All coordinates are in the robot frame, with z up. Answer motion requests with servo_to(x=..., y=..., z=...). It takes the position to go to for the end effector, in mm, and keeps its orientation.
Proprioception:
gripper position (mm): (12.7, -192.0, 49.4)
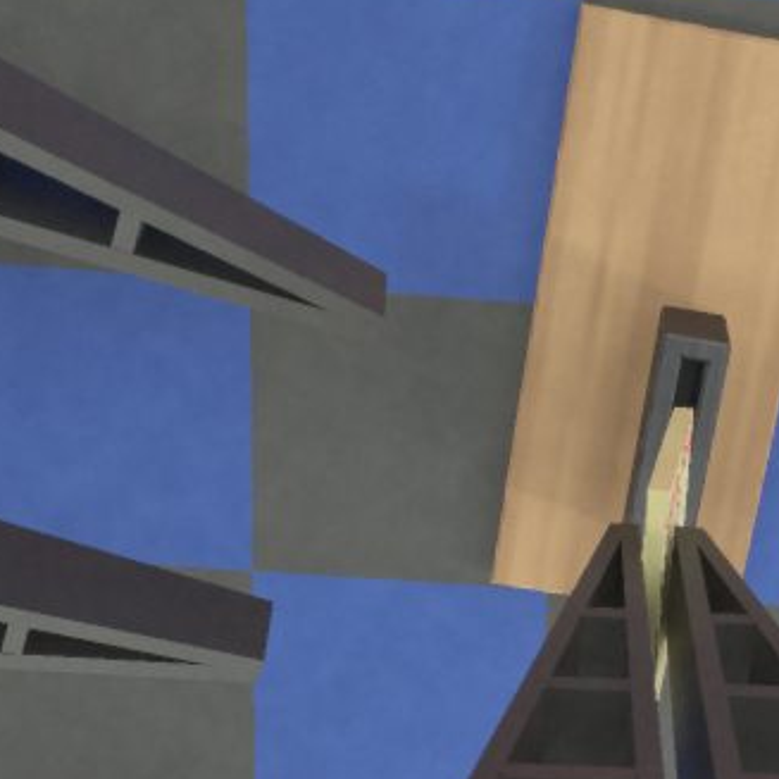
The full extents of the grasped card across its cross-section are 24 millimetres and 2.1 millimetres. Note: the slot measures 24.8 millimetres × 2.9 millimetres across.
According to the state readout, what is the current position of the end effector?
(12.7, -192.0, 49.4)
